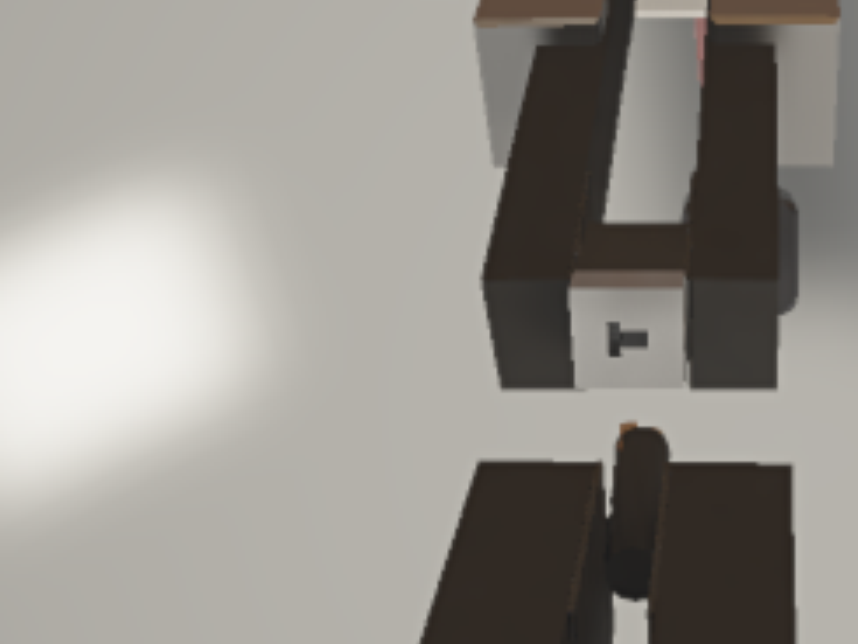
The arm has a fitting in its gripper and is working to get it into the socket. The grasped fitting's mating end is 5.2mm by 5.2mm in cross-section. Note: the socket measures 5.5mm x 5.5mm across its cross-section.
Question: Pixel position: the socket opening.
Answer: [627, 339]
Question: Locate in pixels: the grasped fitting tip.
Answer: [643, 432]
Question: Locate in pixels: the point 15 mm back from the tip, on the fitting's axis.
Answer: [639, 501]
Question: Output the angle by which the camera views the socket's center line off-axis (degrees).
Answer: 28
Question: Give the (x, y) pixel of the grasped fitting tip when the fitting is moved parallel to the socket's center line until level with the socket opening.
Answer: [657, 338]
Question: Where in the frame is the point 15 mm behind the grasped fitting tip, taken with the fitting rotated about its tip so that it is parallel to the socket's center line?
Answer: [634, 501]
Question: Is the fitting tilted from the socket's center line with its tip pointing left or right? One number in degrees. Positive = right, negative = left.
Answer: -2
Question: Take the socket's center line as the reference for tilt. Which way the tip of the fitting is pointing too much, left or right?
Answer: It points too much to the left.
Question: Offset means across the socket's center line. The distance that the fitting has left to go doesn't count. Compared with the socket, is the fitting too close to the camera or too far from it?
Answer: Too close
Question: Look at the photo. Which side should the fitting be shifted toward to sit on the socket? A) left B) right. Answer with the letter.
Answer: A
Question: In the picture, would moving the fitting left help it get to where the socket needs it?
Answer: Yes
